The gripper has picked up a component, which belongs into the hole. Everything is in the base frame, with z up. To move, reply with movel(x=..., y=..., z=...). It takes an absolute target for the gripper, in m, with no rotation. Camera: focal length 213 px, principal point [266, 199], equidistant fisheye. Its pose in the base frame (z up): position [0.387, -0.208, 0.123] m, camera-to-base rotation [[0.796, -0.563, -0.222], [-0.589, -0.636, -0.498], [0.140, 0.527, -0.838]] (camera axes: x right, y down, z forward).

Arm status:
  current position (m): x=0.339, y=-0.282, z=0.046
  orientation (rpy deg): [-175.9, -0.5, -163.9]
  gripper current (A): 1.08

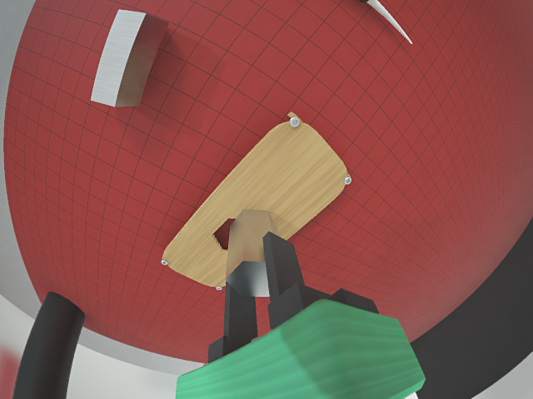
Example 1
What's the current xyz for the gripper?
x=0.339, y=-0.282, z=0.046
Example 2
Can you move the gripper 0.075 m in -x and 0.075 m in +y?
movel(x=0.264, y=-0.207, z=0.046)
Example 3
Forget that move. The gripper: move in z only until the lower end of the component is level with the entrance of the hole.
movel(x=0.339, y=-0.282, z=0.043)
